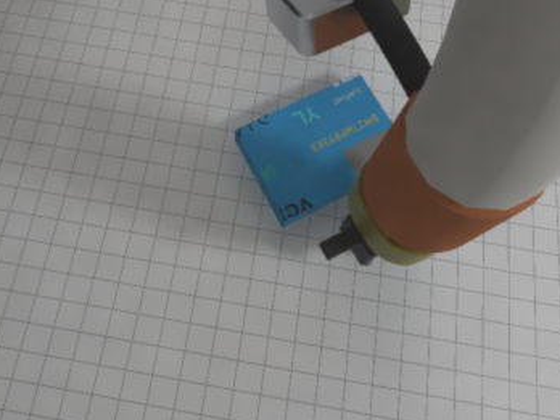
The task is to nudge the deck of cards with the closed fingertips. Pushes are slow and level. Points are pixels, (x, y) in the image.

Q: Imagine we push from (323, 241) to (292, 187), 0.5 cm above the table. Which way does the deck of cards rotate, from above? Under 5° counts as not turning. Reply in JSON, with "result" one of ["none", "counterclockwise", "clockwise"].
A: {"result": "clockwise"}
